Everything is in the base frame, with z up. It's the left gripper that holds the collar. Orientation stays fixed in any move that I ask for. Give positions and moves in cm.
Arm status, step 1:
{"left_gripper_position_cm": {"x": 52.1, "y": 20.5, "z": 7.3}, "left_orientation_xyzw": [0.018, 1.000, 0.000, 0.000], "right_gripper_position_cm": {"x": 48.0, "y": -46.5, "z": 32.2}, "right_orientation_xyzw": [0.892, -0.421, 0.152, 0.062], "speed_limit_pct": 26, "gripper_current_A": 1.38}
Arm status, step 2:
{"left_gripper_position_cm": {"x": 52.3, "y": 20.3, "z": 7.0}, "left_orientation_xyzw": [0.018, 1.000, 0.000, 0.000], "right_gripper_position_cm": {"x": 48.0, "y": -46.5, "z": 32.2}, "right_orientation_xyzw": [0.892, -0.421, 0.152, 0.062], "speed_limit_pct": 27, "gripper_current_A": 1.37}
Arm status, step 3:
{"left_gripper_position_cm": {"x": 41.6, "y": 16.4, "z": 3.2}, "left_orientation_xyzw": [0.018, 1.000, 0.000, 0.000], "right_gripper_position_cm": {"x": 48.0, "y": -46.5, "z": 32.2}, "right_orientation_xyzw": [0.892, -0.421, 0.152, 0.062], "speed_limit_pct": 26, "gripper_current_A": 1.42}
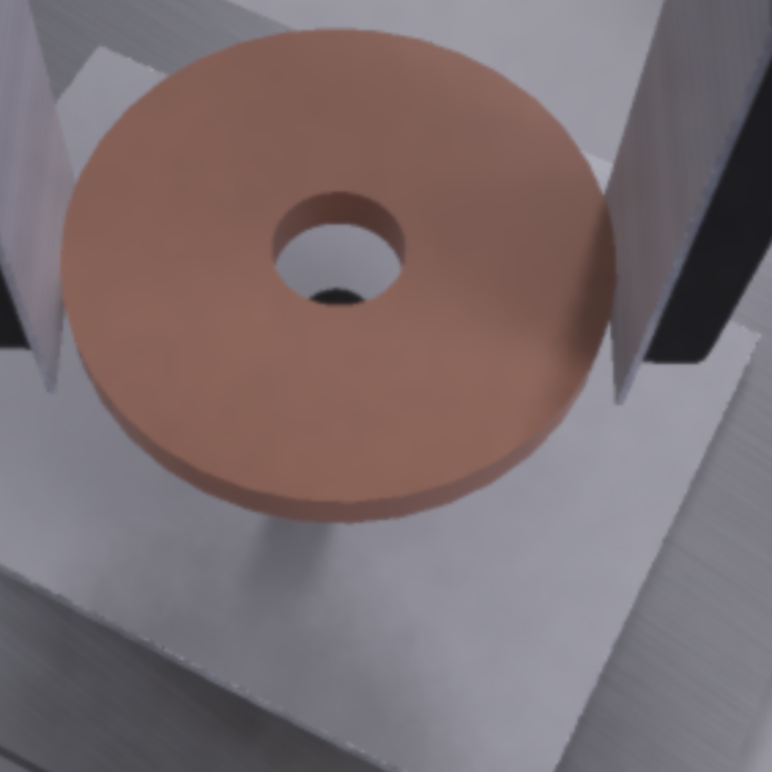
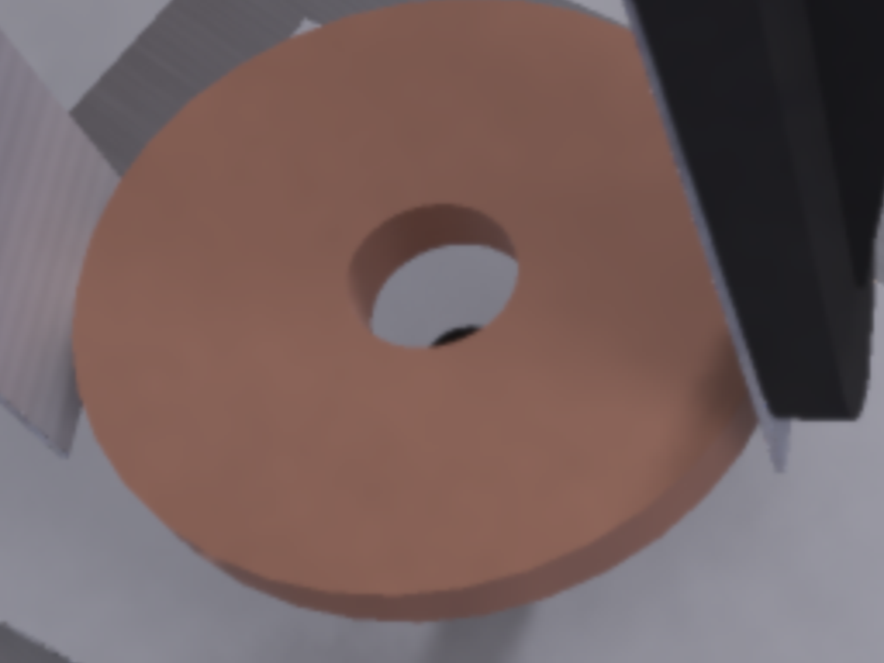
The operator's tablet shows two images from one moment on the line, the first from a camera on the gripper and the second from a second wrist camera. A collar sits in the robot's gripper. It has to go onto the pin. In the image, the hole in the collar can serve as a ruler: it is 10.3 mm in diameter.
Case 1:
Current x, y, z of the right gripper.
{"x": 48.0, "y": -46.5, "z": 32.2}
